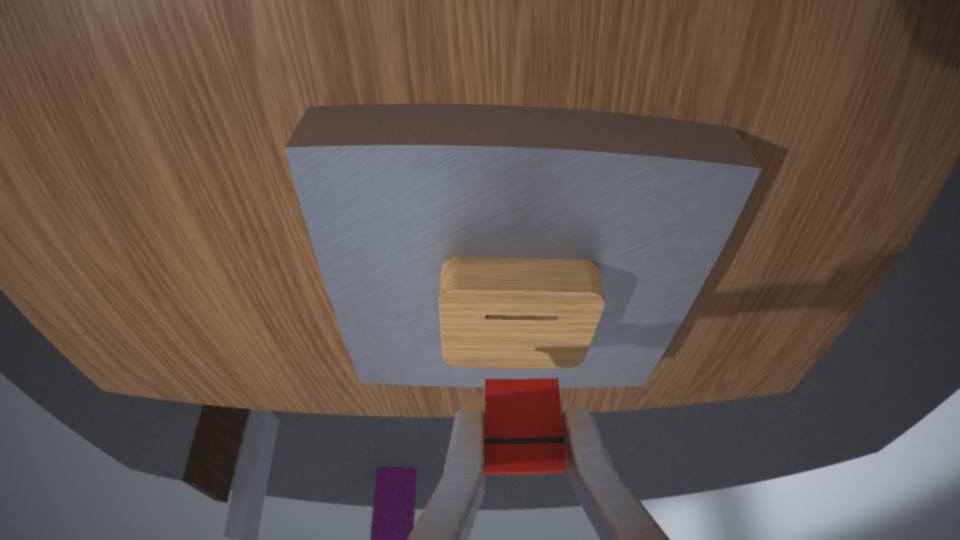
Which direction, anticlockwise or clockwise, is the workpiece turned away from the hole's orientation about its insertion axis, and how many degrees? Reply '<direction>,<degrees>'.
anticlockwise,2

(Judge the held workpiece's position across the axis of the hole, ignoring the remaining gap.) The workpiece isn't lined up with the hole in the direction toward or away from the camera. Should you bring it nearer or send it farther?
Nearer

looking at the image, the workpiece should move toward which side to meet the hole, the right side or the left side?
the right side

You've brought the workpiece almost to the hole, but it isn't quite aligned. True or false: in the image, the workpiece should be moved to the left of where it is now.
False
